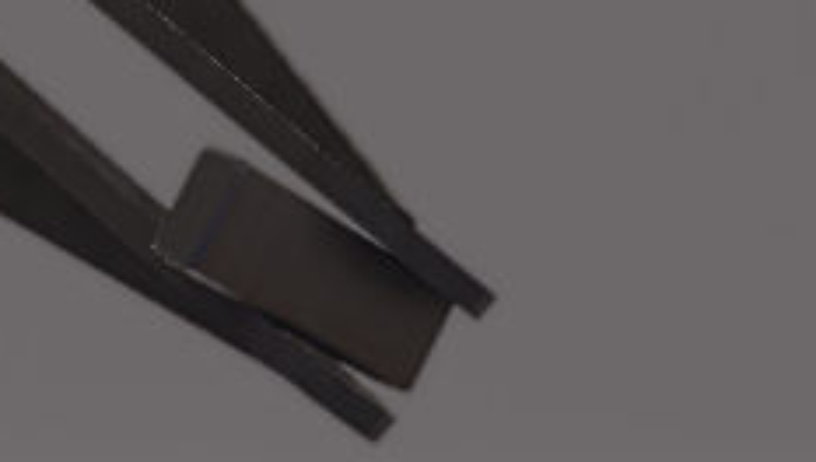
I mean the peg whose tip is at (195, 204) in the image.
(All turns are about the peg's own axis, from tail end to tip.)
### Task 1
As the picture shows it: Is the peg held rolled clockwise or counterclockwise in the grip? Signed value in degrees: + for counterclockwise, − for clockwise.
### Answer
+13
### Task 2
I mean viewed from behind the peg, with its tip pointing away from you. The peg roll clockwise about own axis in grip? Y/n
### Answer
yes
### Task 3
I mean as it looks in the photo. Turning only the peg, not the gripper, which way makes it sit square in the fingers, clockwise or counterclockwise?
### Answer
clockwise
